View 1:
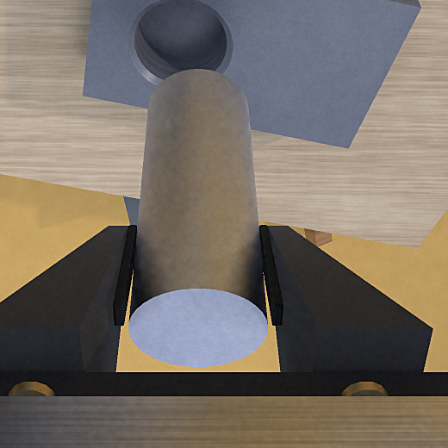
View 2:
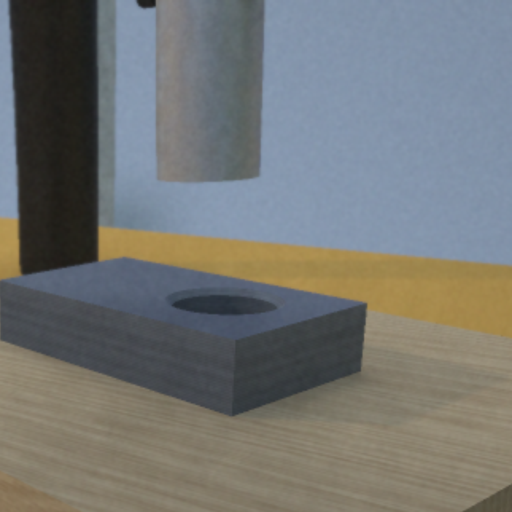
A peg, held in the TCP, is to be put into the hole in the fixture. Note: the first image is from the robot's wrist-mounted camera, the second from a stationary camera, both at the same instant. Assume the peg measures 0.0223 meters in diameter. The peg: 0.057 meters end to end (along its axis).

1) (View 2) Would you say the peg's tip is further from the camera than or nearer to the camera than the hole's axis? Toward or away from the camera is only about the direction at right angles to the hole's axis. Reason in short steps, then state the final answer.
View 2: leading end at (207, 177), hole at (224, 300)
View 1: leading end at (198, 112), hole at (180, 47)
Let g be the gap along the axis, d the offset away from view 2's camera, and s the offset to the right in view 2
s ≈ -4.8 mm
In view 2 it looks 26.7 mm out along the axis: 0.97 g + 0.23 d = 26.7
In view 1 it looks 13.3 mm out along the axis: 0.52 g + 0.71 d + 0.48 s = 13.3
Solving: g = 27.0 mm, d = 2.2 mm
Final answer: Further

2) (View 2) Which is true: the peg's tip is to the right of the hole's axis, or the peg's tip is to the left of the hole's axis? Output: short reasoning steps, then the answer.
Leading end at (207, 177), hole at (224, 300)
Gap along the axis ≈ 26.8 mm
Pushed straight in, it lands at (202, 297)
Its miss has a component of 21.5 px to the left
Scale that way ≈ 4.51 px/mm
Offset = 21.5 / 4.51 = 4.8 mm
Final answer: Left

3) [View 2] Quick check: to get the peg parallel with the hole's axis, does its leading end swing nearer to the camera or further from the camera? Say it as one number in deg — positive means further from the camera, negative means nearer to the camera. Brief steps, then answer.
If it were straight, the peg would be seen about 84° from end-on
It's seen about 85° from end-on
Its tail end leans 85 - 84 = 1° further from the camera, so its leading end points nearer to the camera
Final answer: 1
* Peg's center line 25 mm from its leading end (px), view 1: (198, 190)
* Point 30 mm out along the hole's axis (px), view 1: (173, 121)
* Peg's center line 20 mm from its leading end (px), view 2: (208, 80)
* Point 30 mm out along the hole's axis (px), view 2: (230, 163)
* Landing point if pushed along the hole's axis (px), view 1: (201, 47)
